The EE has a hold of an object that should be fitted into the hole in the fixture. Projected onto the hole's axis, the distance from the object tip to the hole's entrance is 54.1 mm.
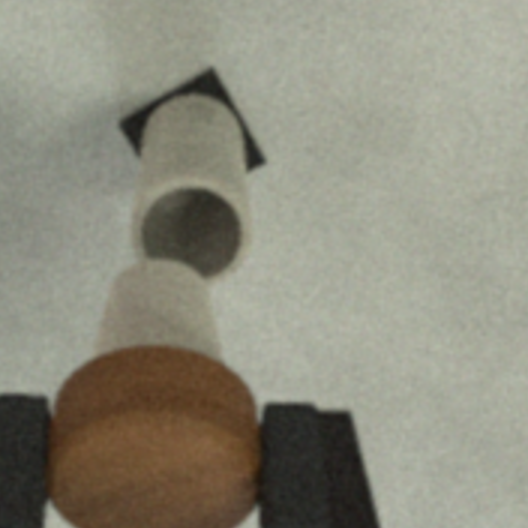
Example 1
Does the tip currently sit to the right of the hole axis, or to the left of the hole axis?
Left
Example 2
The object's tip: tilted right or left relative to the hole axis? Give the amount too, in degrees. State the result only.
1° left
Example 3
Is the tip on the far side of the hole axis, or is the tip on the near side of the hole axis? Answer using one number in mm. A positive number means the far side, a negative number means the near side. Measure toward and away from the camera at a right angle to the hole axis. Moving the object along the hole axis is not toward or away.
-12
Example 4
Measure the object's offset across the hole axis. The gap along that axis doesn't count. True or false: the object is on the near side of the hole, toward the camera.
True
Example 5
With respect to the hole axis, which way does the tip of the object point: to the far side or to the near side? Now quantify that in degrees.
16° to the near side
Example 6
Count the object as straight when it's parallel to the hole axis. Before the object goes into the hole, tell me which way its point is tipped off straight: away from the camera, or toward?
Toward
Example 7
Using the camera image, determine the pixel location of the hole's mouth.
(191, 235)
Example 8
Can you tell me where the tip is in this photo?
(159, 299)
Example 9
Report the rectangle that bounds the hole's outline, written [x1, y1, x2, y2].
[140, 187, 242, 281]
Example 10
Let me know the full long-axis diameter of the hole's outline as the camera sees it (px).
102
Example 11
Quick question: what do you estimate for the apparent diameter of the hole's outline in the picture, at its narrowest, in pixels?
94
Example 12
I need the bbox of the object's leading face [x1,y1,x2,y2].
[108, 259, 210, 336]
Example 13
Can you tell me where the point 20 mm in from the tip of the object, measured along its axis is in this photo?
(156, 403)
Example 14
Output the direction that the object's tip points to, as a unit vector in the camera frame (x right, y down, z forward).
[0.01, -0.69, 0.73]
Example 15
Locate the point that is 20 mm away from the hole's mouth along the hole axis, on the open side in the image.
(190, 279)
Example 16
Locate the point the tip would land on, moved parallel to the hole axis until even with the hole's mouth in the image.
(168, 171)
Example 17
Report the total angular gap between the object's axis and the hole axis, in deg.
16
